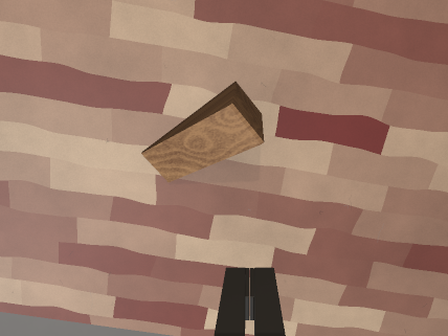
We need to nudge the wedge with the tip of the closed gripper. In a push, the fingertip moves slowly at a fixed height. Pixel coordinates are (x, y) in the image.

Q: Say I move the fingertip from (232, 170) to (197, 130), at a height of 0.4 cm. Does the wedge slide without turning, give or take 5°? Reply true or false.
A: false
